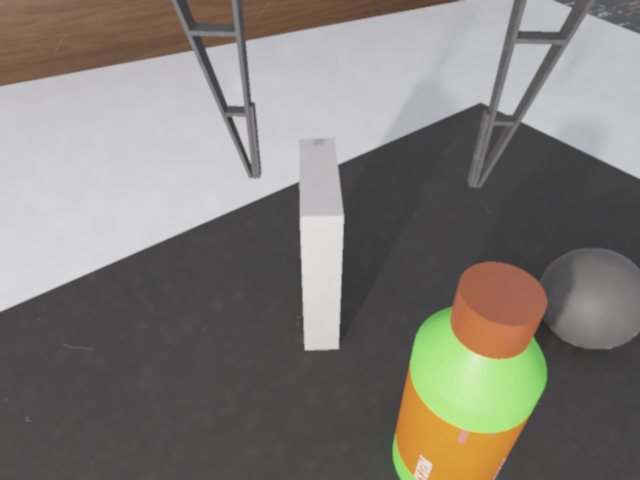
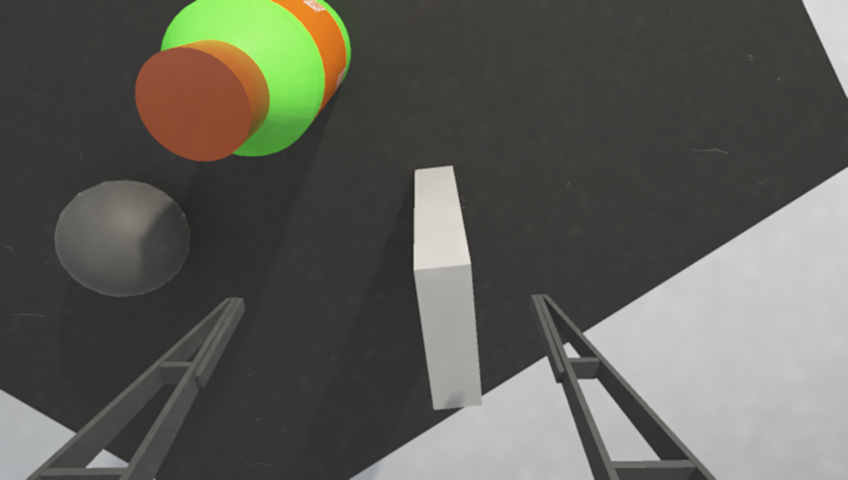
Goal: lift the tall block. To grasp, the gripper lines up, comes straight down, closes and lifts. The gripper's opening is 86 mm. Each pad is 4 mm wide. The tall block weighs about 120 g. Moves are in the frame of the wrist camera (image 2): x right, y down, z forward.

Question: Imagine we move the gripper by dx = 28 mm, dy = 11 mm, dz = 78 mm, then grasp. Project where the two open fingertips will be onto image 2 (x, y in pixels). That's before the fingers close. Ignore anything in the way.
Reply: (367, 304) and (554, 302)

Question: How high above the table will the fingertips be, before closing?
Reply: 57 mm

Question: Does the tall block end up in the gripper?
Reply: Yes
